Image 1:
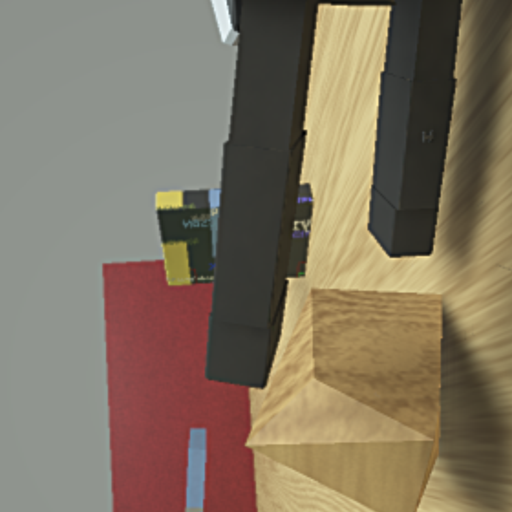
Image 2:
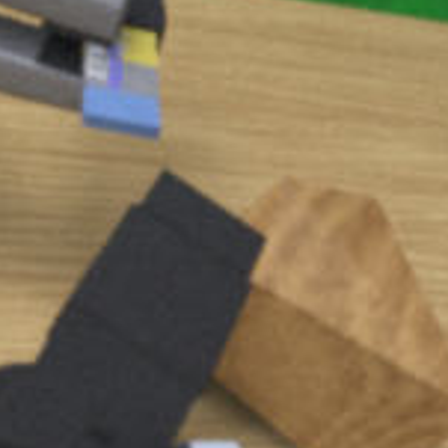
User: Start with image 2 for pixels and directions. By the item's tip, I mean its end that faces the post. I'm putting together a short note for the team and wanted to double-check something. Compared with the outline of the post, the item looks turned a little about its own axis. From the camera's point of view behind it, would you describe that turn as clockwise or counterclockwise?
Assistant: Clockwise

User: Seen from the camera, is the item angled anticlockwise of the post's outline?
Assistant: No

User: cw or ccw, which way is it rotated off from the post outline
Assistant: cw

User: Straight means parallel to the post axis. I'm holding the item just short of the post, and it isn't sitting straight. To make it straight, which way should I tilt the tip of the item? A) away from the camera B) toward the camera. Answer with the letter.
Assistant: B

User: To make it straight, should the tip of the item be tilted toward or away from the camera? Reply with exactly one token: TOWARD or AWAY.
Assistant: TOWARD

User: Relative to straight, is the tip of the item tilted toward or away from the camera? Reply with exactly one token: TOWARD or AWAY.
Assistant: AWAY

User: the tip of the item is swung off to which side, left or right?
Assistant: right

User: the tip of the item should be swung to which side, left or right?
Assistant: left

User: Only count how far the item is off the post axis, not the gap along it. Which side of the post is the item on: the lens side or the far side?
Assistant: the far side

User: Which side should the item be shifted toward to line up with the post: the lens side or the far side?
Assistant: the lens side

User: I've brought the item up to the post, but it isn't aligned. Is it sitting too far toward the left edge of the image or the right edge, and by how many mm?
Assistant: The right edge, 13.1 mm

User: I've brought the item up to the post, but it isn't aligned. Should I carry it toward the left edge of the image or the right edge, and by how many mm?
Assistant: The left edge, 13.1 mm
